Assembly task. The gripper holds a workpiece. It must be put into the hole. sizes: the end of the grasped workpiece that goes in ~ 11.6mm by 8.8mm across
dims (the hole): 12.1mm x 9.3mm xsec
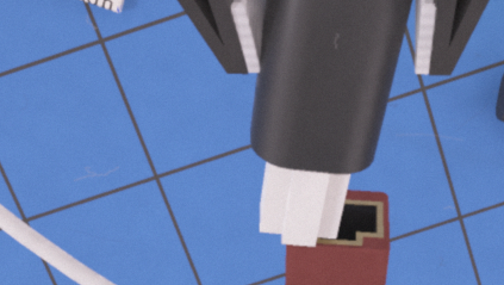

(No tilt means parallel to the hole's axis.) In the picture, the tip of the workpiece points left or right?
left
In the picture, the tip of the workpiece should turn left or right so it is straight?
right
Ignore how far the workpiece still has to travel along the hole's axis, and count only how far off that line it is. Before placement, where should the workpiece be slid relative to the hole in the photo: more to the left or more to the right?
It should be slid more to the right.
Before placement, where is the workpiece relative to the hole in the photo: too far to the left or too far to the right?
It's too far to the left.
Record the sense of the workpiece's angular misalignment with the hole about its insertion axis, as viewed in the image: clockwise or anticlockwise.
anticlockwise
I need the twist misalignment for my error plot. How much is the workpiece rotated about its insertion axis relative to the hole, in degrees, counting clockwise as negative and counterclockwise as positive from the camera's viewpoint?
4.7°
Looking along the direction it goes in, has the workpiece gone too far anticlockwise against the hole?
Yes
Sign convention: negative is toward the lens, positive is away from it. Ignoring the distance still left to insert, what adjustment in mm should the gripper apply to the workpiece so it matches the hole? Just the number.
4.5
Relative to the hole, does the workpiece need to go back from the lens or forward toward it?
Back from the lens, 4.5 mm.
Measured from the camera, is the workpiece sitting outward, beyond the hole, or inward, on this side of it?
Inward
